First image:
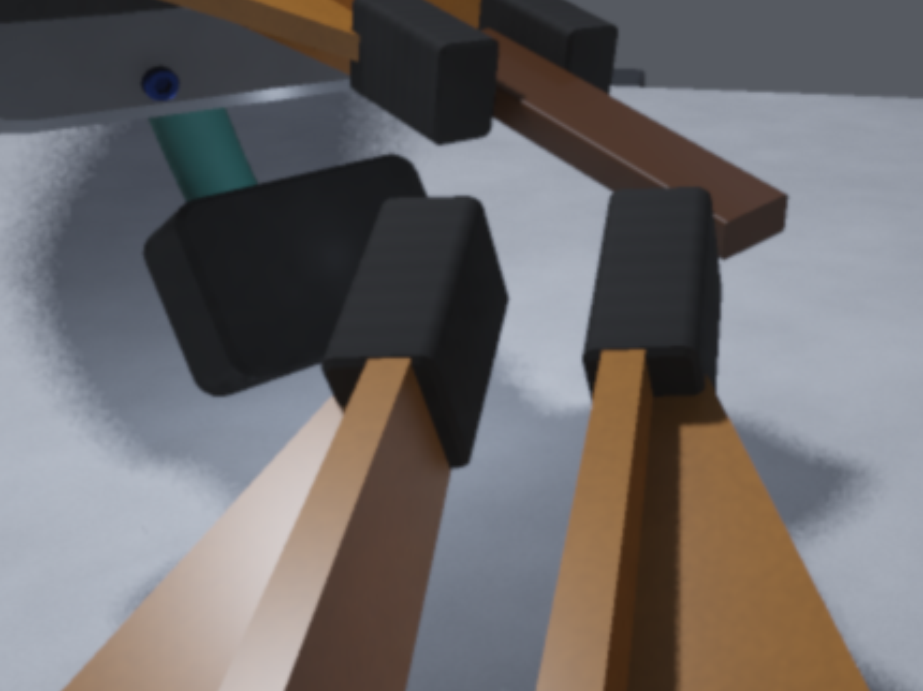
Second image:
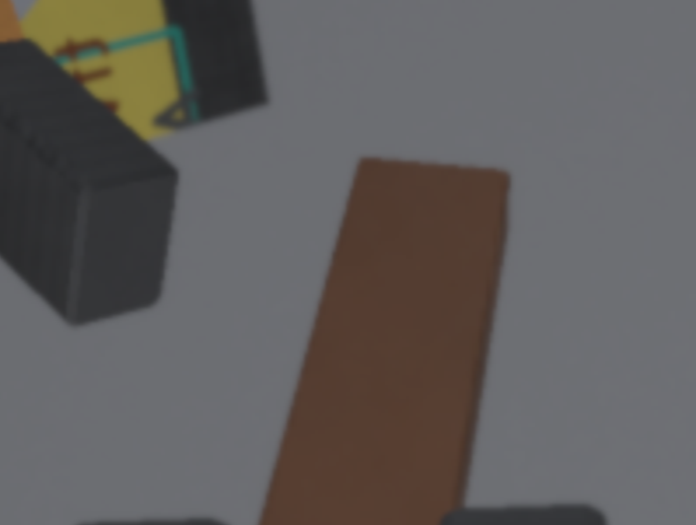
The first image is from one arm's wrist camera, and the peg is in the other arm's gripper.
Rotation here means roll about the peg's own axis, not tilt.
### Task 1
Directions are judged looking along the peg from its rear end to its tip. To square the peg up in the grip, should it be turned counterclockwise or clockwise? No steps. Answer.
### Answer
counterclockwise

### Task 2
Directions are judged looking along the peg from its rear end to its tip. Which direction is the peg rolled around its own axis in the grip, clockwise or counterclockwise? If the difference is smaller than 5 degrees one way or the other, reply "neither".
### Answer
clockwise

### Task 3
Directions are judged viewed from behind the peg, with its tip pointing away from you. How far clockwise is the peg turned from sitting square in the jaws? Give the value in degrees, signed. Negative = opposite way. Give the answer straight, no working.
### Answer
8.6

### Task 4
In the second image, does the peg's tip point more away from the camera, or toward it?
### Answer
away

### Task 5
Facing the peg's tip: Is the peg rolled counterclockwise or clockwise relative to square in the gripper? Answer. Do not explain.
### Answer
counterclockwise

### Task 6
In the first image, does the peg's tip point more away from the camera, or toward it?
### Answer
toward
